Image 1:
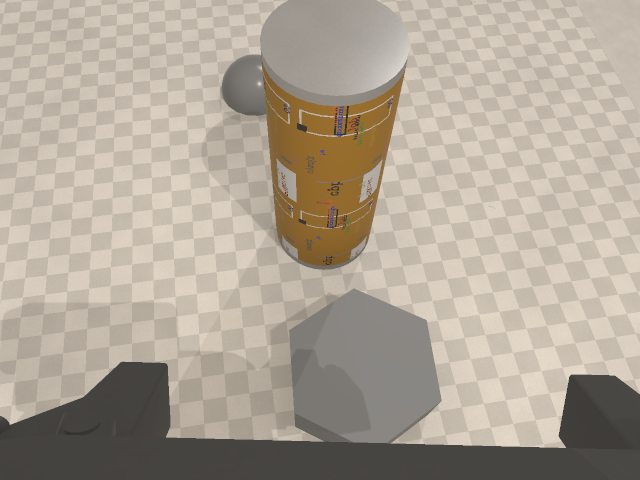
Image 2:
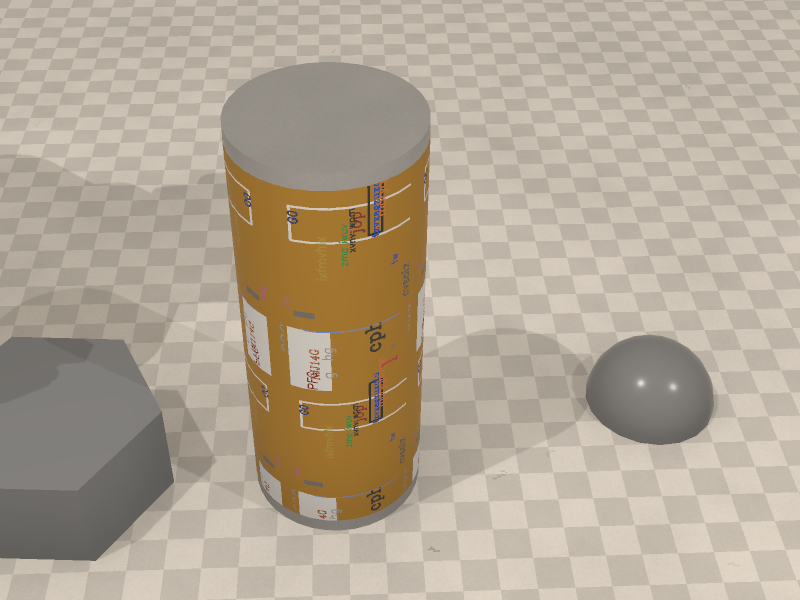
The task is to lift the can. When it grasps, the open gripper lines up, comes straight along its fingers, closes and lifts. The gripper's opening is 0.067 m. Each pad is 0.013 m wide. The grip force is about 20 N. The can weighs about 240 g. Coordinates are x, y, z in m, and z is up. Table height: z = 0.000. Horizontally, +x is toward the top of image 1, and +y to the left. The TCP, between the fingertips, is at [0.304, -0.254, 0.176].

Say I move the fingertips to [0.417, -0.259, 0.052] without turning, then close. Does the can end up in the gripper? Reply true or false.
false
